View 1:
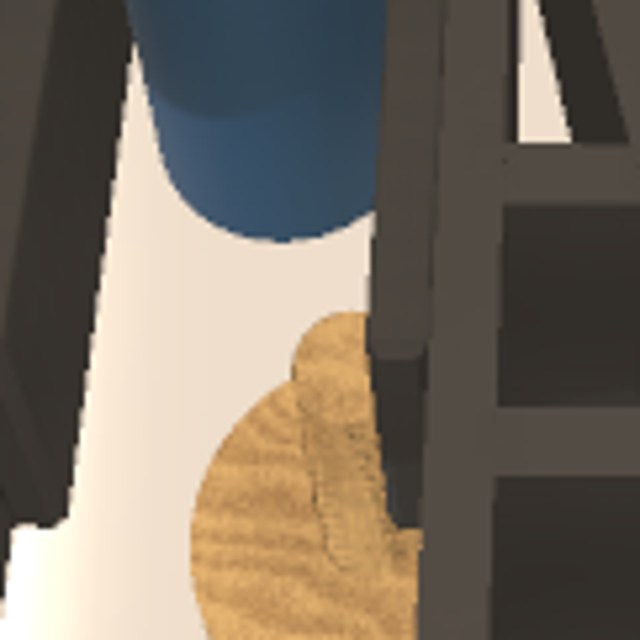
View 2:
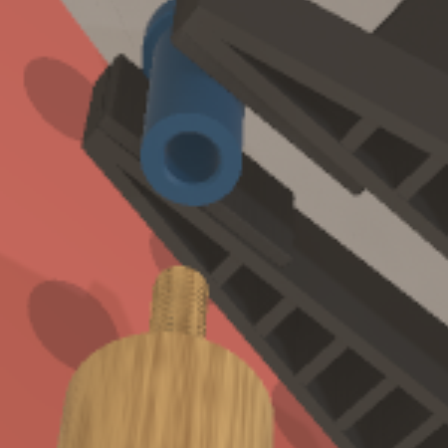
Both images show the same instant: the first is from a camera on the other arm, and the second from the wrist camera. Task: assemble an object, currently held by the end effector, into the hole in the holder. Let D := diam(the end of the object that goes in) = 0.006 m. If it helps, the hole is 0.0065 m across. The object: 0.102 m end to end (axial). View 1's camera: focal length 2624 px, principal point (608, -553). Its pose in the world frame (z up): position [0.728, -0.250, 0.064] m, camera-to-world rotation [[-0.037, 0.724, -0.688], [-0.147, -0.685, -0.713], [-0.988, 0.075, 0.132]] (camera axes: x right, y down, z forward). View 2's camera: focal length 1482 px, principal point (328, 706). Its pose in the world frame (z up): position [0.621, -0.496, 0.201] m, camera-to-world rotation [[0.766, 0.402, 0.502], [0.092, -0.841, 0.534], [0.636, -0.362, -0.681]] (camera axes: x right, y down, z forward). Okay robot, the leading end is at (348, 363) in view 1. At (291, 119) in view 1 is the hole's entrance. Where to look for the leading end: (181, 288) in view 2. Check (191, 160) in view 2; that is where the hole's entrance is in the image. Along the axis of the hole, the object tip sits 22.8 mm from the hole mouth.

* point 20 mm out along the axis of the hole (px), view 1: (321, 319)
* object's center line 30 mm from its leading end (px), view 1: (379, 584)
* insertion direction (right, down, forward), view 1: [0.01, -0.69, -0.73]
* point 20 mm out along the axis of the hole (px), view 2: (182, 260)
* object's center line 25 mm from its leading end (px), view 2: (167, 440)
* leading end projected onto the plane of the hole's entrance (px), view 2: (191, 173)
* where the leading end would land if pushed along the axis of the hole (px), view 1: (317, 139)
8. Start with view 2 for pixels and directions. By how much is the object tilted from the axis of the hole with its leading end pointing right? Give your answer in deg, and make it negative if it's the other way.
0
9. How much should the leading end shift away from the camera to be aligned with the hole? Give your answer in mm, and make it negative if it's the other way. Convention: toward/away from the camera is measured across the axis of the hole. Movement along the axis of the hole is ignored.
-1.6
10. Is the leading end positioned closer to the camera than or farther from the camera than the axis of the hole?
farther
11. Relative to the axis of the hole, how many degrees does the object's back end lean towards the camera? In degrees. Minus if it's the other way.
0
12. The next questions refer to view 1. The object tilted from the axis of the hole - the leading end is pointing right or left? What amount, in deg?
0°
